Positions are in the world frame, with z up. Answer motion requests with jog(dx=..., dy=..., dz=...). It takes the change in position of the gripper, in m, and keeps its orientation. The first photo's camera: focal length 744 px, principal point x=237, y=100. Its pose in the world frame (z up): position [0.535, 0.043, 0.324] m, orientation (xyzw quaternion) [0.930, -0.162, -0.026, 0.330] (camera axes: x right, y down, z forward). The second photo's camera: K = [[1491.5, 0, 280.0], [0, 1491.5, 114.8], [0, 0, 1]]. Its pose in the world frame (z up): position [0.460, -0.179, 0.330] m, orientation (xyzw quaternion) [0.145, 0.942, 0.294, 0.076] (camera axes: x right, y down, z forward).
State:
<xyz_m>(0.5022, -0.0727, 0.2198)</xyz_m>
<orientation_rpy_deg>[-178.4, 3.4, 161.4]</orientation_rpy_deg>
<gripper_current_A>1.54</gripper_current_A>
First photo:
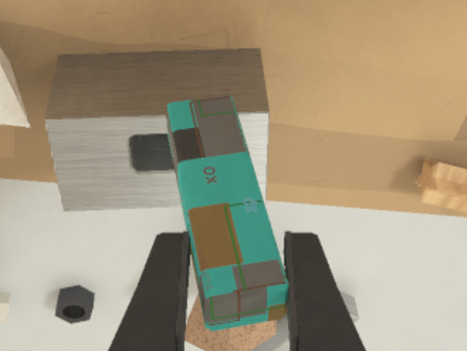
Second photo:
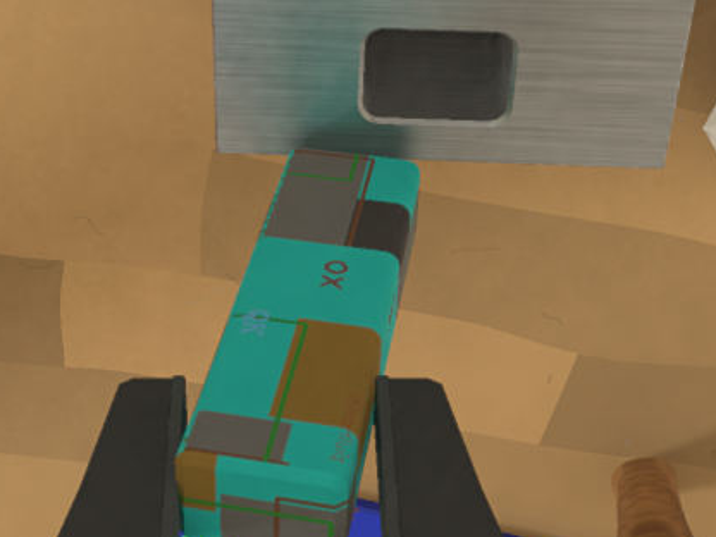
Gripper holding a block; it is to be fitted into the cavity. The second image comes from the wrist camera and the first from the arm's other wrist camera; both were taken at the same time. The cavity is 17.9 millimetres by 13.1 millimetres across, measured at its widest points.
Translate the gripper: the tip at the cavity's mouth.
jog(dx=-0.0140, dy=-0.0115, dz=-0.0028)
